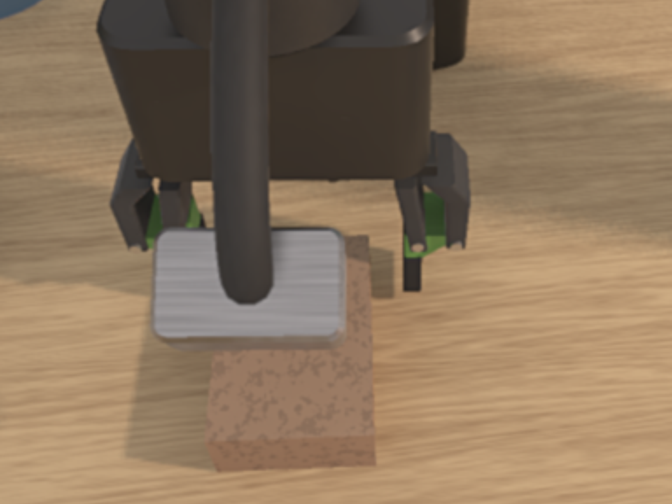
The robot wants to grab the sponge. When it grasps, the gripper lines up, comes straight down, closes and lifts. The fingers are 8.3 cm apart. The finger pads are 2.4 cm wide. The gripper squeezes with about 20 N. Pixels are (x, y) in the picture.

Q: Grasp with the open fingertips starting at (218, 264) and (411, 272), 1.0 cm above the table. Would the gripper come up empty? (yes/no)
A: no
